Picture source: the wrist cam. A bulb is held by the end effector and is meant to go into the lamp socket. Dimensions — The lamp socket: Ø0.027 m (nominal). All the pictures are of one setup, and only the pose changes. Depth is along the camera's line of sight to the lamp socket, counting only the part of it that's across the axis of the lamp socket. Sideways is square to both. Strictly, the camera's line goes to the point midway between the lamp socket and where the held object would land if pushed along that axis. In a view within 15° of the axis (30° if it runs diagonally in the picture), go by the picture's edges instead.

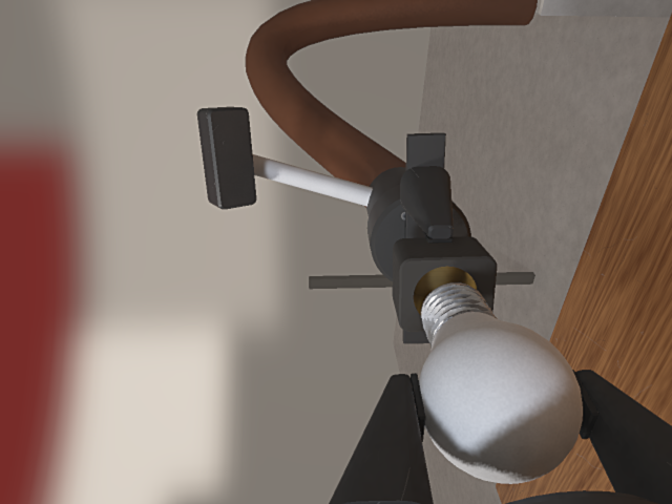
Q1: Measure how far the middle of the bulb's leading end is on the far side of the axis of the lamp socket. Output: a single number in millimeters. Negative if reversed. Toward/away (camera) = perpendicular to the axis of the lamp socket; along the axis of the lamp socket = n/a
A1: 0.0
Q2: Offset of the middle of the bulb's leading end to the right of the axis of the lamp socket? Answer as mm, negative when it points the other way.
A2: 0.0
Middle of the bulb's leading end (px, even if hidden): (452, 310)
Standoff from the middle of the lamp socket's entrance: 13.8 mm

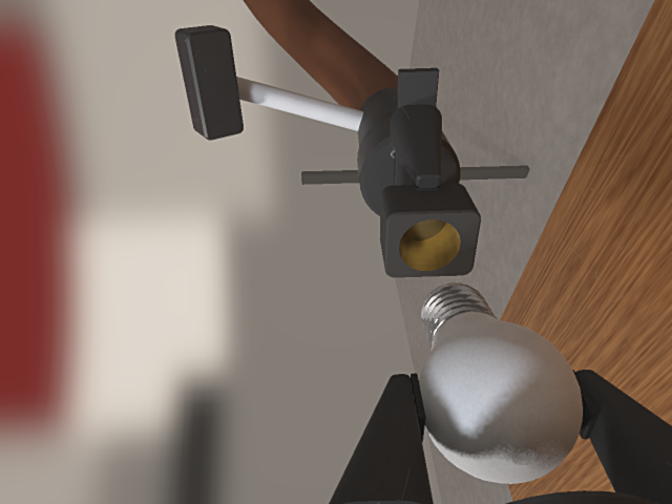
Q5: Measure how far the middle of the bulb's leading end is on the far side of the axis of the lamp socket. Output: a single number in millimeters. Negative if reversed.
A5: +11.0
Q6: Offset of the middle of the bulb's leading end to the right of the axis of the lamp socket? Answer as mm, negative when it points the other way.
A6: +0.7
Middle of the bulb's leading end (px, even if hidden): (452, 310)
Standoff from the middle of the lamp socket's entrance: 31.7 mm

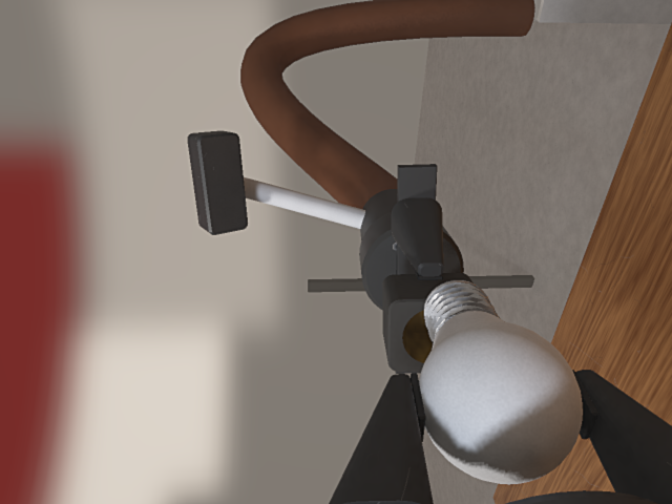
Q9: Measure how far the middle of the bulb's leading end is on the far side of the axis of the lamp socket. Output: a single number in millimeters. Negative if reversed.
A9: -11.6
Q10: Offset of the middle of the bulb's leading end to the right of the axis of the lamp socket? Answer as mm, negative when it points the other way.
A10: +12.2
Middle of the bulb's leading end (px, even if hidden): (455, 308)
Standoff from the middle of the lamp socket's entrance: 4.8 mm

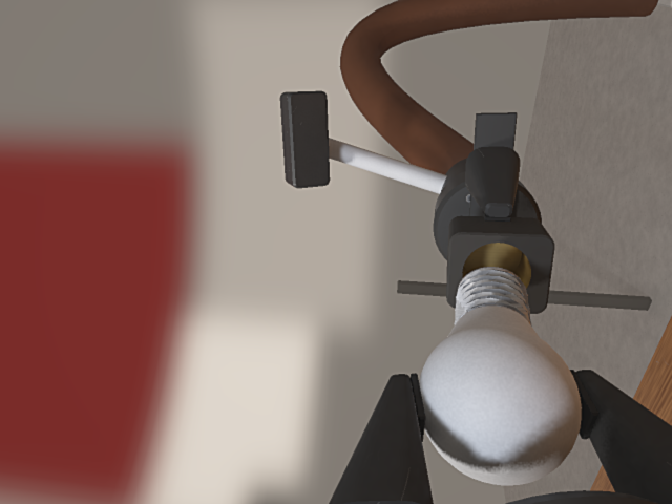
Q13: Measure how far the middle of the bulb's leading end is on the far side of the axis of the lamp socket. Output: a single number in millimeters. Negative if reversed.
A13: +1.6
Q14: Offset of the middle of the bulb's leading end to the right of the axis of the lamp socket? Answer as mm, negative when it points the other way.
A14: -3.6
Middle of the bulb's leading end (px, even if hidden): (491, 293)
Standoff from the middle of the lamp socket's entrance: 14.6 mm

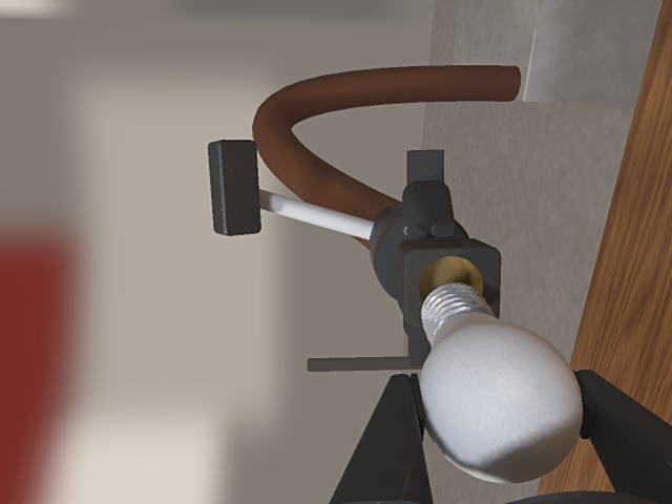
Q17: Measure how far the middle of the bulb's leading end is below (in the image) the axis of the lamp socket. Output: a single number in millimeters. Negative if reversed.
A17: +6.1
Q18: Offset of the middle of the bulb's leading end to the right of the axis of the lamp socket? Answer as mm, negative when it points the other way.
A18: -2.3
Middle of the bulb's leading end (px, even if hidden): (452, 310)
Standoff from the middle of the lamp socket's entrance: 13.3 mm

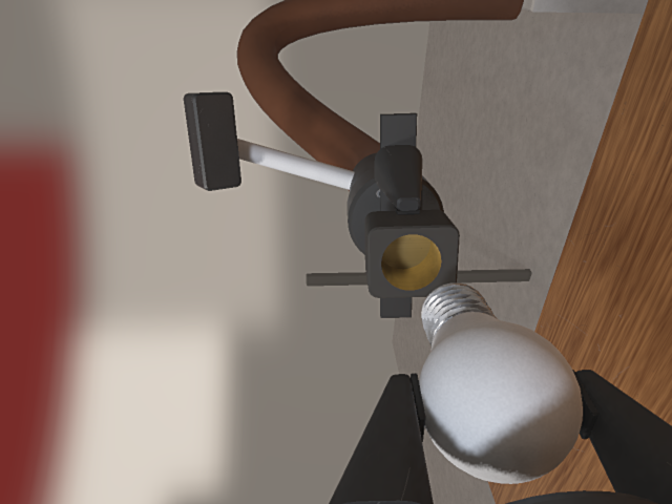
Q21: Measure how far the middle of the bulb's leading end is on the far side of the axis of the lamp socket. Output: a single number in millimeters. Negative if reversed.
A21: +13.4
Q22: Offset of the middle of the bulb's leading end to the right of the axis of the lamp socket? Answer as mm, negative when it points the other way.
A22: +7.5
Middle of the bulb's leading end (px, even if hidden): (452, 310)
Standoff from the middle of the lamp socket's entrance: 29.3 mm

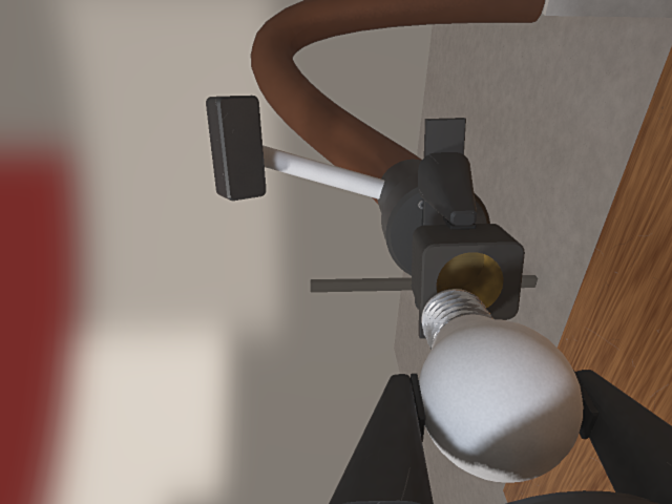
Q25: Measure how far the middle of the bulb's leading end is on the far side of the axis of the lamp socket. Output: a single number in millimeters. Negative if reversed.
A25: +5.9
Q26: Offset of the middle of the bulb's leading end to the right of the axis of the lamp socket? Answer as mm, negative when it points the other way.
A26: -12.4
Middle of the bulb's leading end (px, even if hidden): (452, 317)
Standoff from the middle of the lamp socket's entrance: 7.1 mm

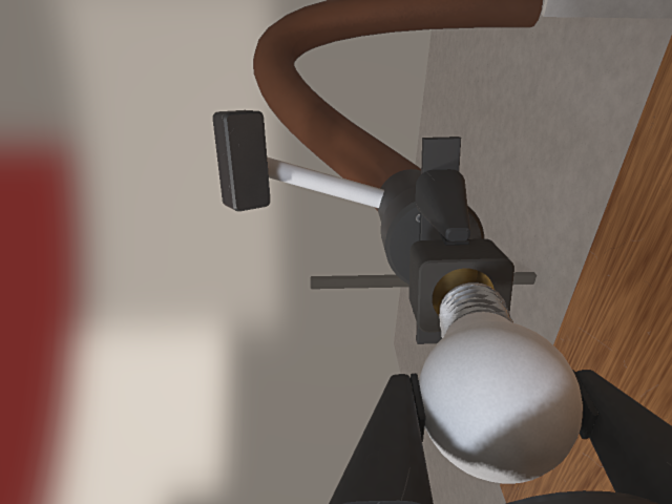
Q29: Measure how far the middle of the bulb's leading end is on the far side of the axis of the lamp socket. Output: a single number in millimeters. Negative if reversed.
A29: -2.8
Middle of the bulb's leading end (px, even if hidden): (471, 311)
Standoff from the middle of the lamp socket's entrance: 17.8 mm
